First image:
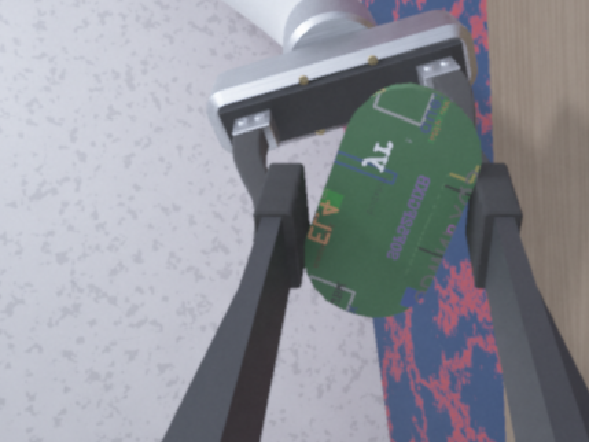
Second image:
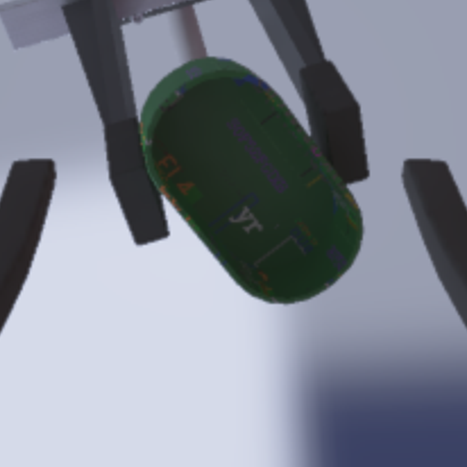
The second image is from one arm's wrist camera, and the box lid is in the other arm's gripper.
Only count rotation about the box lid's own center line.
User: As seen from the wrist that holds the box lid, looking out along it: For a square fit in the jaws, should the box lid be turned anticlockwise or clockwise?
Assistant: Anticlockwise
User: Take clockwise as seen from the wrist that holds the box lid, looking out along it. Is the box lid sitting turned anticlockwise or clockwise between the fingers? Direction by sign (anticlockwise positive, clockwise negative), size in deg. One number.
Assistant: -21.1
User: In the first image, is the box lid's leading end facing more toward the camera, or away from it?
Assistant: Away
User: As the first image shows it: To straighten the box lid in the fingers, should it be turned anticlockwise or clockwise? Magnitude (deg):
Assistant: Anticlockwise, 21.1 deg
